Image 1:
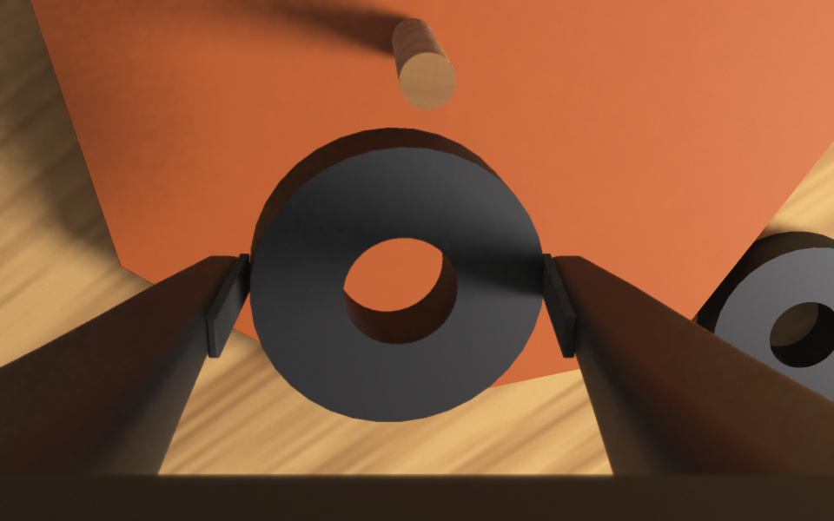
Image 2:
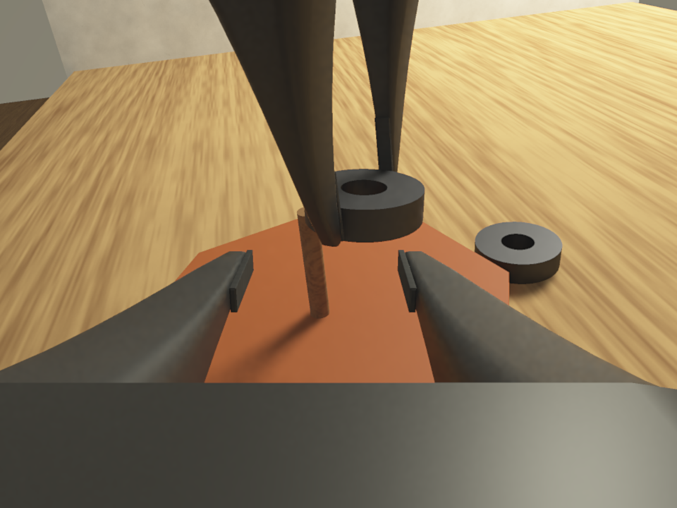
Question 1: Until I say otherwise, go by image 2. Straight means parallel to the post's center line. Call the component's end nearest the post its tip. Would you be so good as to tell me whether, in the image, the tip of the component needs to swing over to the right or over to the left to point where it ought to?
It needs to swing 4.5° over to the right.

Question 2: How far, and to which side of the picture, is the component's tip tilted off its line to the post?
4.5° to the left

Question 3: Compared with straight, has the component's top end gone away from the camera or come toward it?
Away

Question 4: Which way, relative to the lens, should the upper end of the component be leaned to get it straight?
Toward the lens

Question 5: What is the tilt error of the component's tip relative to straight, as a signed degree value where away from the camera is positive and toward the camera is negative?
-5.1°

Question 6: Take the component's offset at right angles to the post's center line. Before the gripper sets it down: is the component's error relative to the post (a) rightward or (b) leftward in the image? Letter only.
a

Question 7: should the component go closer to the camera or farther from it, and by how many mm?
farther from the camera, 19.3 mm
